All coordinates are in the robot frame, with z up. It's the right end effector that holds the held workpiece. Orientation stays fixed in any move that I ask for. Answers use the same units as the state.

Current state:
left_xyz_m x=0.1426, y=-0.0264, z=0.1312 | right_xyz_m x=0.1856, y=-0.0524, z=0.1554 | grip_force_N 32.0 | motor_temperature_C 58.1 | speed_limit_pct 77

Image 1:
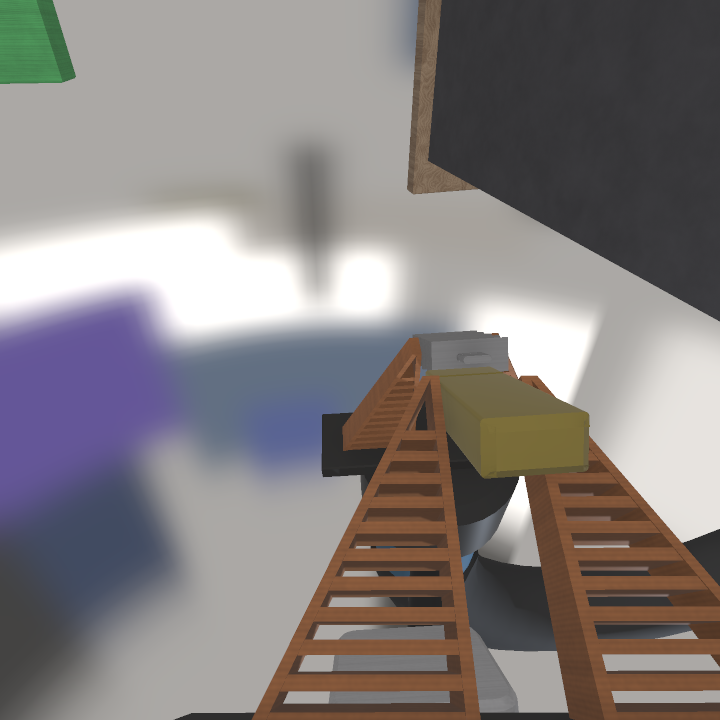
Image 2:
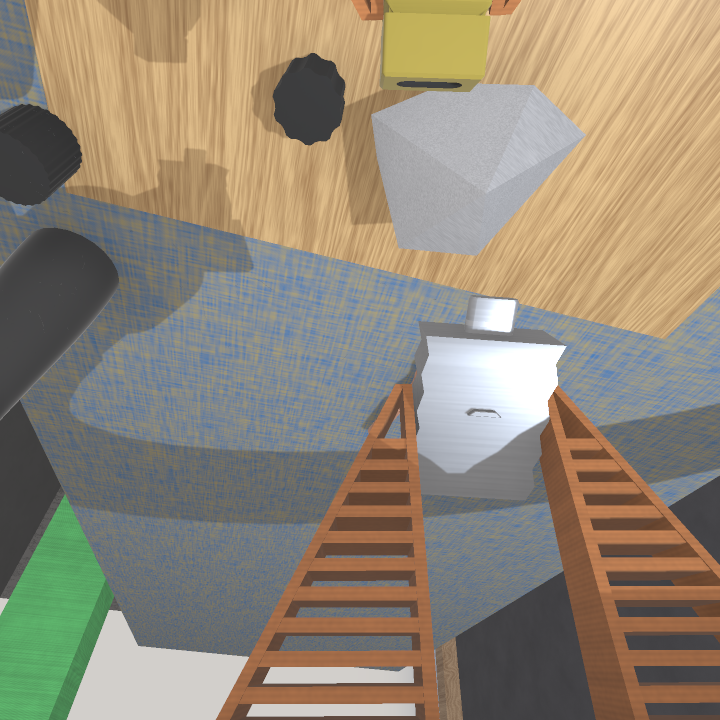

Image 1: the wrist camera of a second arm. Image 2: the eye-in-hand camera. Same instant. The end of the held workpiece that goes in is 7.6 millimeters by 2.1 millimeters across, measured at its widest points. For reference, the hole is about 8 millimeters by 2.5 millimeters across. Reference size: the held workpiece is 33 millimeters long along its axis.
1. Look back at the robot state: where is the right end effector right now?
x=0.1856, y=-0.0524, z=0.1554
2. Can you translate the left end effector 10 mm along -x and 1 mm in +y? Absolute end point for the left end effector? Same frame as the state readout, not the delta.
x=0.1326, y=-0.0254, z=0.1312
